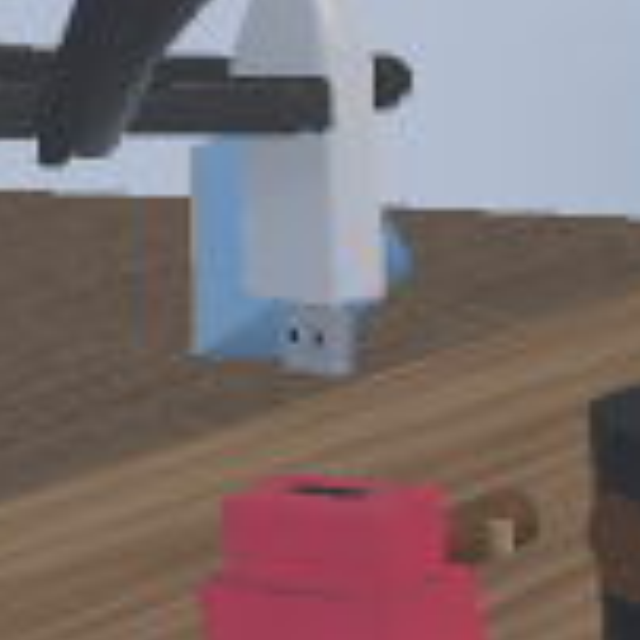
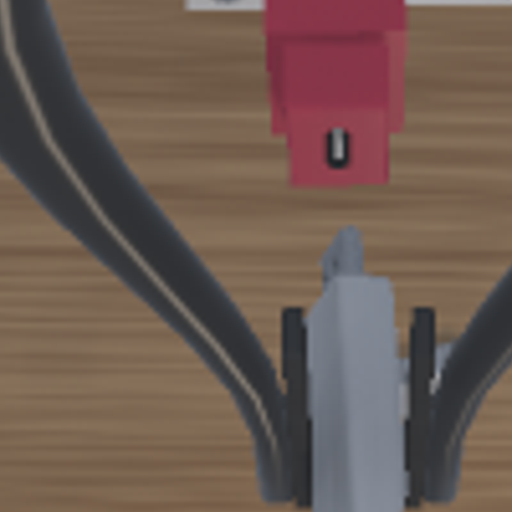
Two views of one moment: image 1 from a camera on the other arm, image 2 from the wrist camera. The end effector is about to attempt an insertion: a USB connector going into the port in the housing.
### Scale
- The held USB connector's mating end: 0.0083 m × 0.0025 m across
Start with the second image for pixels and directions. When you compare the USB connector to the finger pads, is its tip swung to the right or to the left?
Left
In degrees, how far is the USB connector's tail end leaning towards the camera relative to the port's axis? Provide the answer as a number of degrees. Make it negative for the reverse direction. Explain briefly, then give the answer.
Tip at [340, 243]
20 mm back along its center line: [352, 416]
If it were straight, that would be at [345, 416]
The difference has a component of 0.0 px further from the camera
At about 3.79 px/mm, that's 0.0 / 3.79 = 0.0 mm
Its tail end leans asin(0.0 / 20) = 0° that way
=> 0
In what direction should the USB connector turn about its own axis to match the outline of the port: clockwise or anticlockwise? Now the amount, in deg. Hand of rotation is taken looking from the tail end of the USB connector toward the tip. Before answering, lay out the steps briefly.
Across its tip, its midline runs from [329, 242] to [351, 244]
Matched to the port, that would run from [329, 244] to [352, 242]
So it's rolled about 19° clockwise
=> 19° anticlockwise
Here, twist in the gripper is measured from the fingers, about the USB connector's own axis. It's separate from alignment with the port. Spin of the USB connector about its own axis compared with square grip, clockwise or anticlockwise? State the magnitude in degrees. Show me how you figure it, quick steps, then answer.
Across its tip, its midline runs from [329, 242] to [351, 244]
Square in the fingers, that would run from [329, 244] to [352, 242]
So it's rolled about 19° clockwise
=> 19° clockwise
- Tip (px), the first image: [318, 370]
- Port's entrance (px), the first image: [328, 491]
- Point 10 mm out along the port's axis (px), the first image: [319, 386]
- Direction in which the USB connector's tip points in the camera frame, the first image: [0.07, 1.00, 0.07]
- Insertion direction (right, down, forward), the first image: [0.10, 0.99, 0.10]
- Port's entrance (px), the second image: [338, 149]
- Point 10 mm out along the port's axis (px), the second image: [340, 230]
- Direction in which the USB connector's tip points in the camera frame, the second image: [-0.07, -0.93, 0.37]
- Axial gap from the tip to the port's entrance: 11.5 mm
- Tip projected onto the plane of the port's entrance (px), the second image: [338, 149]
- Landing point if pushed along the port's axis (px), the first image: [327, 491]
